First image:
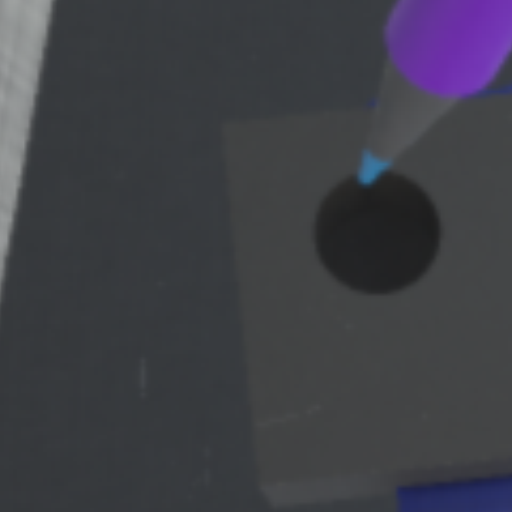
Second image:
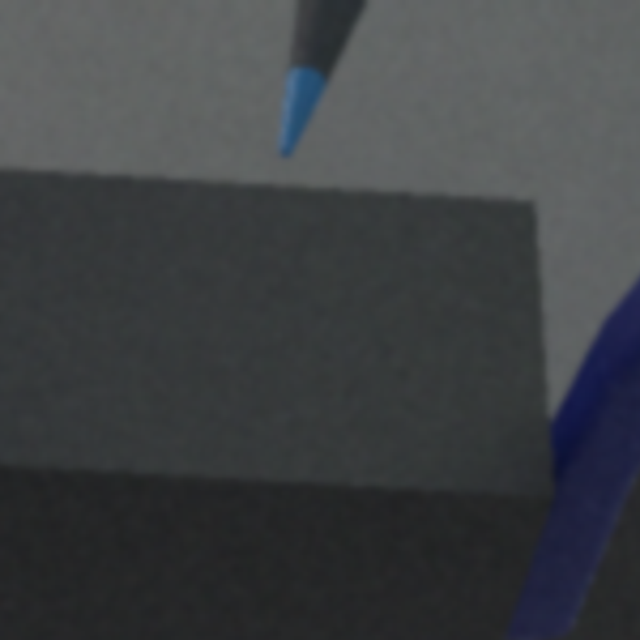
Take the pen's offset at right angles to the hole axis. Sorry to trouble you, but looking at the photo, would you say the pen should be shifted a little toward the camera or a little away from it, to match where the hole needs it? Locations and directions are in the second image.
toward
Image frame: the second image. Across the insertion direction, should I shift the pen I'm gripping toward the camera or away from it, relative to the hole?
I should shift it toward the camera.
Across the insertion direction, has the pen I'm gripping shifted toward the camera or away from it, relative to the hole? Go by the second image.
It has shifted away from the camera.
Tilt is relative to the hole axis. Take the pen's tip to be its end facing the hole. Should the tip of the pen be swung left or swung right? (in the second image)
It should be swung right.
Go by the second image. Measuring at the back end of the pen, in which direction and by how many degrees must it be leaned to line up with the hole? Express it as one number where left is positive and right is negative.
+16°
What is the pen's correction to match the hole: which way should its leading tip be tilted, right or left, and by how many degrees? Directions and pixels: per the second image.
Right, 16 degrees
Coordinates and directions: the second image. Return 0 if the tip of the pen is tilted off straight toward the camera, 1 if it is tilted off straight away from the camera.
1
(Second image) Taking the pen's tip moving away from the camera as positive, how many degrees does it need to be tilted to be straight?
-18°
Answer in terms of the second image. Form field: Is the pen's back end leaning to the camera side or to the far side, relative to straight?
The back end leans 18° to the camera side.
